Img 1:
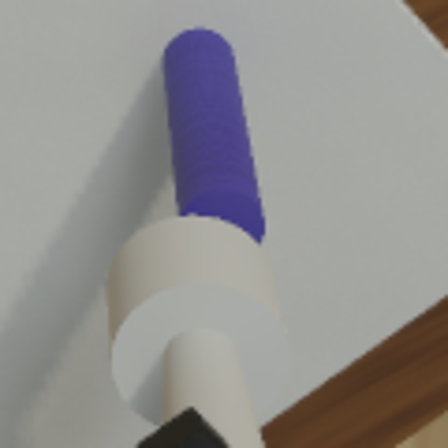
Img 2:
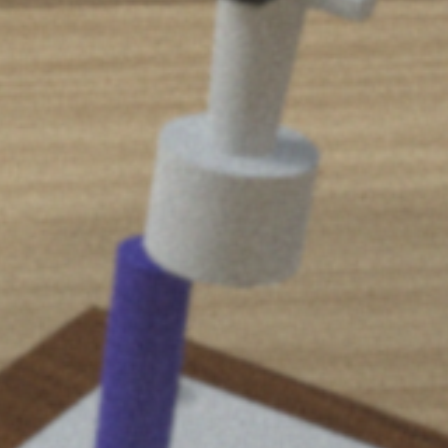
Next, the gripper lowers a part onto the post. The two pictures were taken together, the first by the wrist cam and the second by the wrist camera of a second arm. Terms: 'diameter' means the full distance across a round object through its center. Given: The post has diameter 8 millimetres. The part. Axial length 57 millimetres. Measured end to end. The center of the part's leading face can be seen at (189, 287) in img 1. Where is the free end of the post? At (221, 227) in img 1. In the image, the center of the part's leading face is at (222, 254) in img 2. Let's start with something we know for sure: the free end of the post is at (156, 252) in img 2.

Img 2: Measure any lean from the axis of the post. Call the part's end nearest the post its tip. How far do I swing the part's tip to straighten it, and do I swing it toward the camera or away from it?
2°, away from the camera
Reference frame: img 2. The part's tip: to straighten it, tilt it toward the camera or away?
Away, by 2°.
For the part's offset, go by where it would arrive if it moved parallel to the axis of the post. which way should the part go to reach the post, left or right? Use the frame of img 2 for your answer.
left
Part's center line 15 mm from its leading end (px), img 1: (203, 381)
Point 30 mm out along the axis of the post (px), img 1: (248, 412)
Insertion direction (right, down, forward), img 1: [0.05, -0.32, 0.94]
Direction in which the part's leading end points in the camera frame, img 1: [0.03, -0.35, 0.93]
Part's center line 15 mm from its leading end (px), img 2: (244, 114)
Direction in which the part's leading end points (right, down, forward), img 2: [-0.08, 0.89, 0.45]
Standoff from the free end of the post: 0.9 mm
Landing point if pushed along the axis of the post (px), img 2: (220, 262)
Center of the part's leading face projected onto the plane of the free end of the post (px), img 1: (189, 282)
